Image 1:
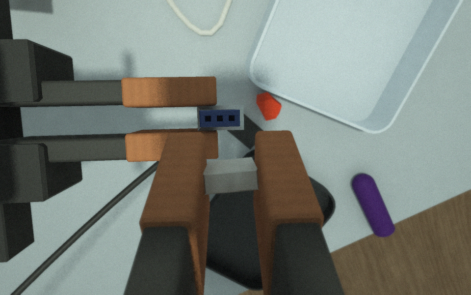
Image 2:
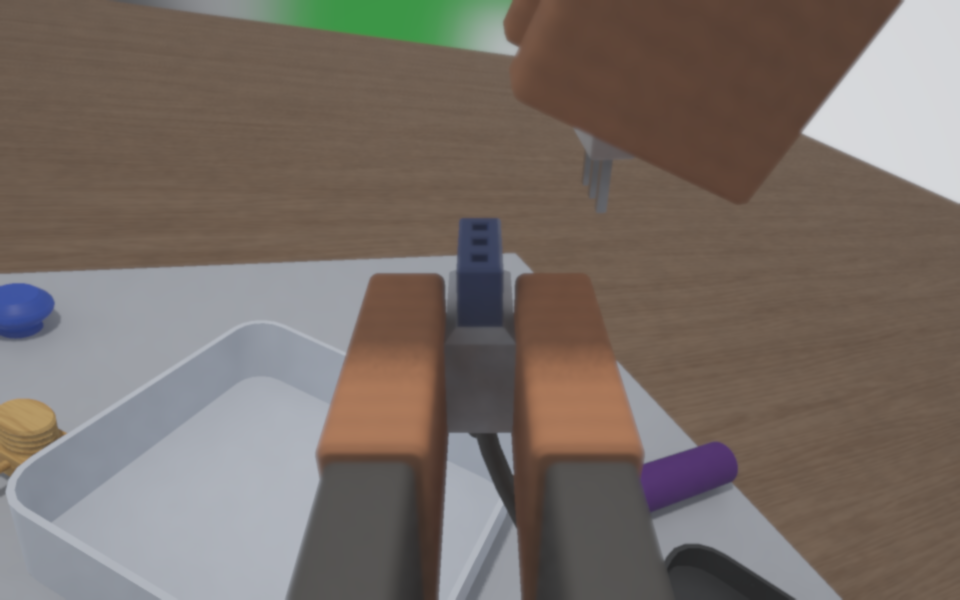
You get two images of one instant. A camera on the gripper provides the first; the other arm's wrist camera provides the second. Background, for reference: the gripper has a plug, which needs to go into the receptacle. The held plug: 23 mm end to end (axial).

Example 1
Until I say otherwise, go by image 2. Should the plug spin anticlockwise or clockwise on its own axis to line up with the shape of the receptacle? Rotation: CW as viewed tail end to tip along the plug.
clockwise
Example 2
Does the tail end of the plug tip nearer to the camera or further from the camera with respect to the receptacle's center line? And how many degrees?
0°
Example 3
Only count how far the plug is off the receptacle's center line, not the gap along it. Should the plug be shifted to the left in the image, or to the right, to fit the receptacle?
It should be shifted to the left.
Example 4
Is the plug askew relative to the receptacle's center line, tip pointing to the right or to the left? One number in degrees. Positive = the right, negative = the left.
0
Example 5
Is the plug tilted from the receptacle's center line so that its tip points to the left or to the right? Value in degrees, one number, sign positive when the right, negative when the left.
0
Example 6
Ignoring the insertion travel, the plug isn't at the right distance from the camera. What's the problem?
It's too far from the camera.
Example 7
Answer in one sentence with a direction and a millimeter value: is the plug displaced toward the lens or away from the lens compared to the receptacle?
It is displaced 4.2 mm away from the lens.
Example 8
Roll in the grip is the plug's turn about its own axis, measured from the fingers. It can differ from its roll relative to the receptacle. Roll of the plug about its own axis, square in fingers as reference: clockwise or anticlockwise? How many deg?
anticlockwise, 4°
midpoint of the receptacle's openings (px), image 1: (219, 118)
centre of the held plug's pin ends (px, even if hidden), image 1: (230, 163)
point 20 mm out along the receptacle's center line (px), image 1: (216, 120)
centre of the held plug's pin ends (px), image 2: (593, 196)
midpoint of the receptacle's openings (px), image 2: (479, 240)
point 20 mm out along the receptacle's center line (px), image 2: (479, 53)
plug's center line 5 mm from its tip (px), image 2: (597, 153)
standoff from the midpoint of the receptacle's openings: 4.0 mm
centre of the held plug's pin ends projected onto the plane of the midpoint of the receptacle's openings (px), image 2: (589, 228)
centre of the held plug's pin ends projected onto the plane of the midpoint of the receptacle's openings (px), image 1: (230, 160)
